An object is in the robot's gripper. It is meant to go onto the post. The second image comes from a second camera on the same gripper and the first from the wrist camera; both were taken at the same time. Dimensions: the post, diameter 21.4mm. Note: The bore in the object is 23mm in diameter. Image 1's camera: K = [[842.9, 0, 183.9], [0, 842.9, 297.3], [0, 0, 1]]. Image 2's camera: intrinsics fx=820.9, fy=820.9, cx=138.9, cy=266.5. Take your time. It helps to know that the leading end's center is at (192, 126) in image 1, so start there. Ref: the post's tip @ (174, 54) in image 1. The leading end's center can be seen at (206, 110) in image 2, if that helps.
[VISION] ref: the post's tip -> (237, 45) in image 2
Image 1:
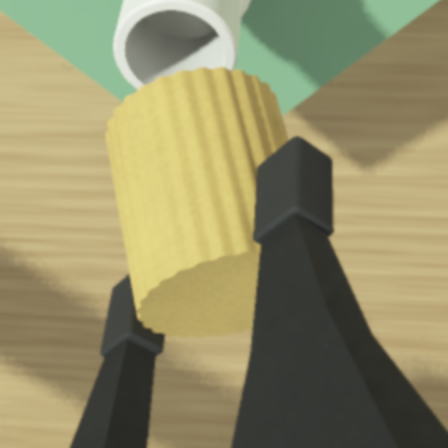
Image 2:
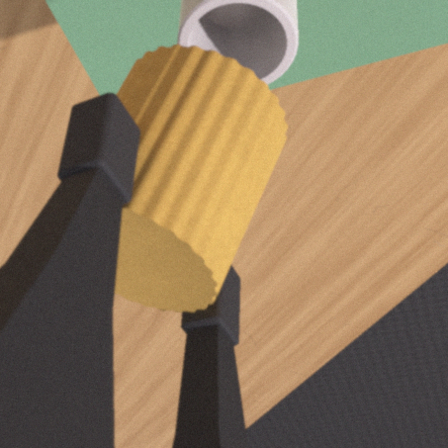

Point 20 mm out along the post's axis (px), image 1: (161, 131)
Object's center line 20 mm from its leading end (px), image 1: (216, 230)
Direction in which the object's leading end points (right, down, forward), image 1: [-0.18, -0.89, 0.41]
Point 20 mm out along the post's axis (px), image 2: (235, 121)
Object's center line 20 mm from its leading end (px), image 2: (159, 200)
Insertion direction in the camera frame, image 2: [0.09, -0.78, 0.61]
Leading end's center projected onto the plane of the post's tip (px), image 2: (209, 56)
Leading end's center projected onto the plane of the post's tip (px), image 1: (200, 71)
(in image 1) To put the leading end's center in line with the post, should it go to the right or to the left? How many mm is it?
4.8 mm left
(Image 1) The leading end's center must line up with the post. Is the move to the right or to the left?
Left
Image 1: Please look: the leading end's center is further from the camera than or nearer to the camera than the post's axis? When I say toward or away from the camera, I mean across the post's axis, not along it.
Further
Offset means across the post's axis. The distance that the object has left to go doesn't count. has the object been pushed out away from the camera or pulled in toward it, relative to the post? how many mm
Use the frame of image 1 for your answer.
pushed out away from the camera, 2.6 mm
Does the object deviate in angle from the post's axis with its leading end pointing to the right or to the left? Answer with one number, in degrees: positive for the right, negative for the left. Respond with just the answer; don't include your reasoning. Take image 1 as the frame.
-18
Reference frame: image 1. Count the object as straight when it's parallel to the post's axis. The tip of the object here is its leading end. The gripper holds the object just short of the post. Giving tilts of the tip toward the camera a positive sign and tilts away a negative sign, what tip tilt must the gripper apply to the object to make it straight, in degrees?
-12°
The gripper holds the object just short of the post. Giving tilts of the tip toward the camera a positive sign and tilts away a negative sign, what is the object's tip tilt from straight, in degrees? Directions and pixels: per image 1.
+12°
